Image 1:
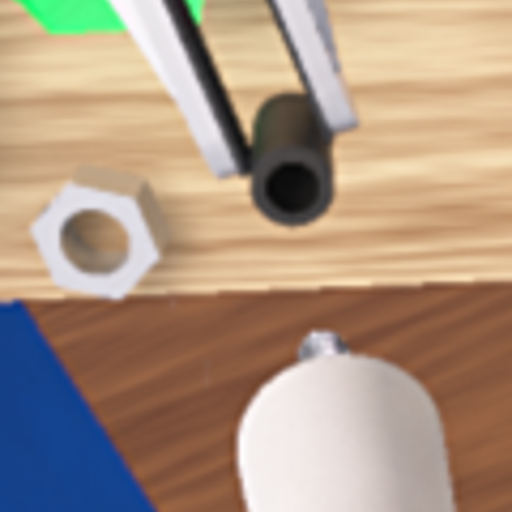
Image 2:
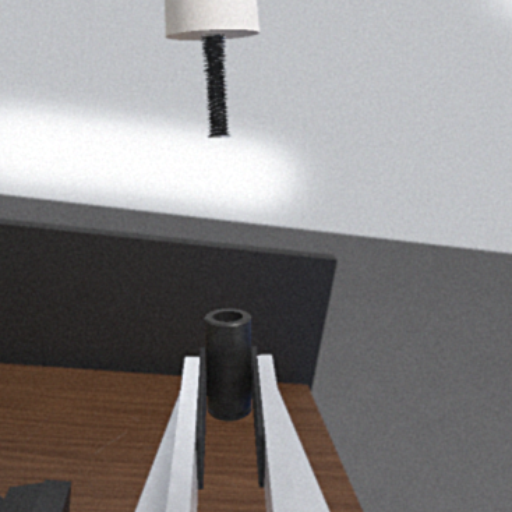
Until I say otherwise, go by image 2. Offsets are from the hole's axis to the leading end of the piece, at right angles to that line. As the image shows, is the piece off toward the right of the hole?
No
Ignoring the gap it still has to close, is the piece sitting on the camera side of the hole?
No
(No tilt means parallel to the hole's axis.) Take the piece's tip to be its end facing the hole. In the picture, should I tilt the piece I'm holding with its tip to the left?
Yes
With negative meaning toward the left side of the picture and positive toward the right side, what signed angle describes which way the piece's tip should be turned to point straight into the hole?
-3°
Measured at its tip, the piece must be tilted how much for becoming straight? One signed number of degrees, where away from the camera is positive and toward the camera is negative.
+3°
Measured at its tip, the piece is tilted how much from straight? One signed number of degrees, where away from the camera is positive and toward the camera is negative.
-3°
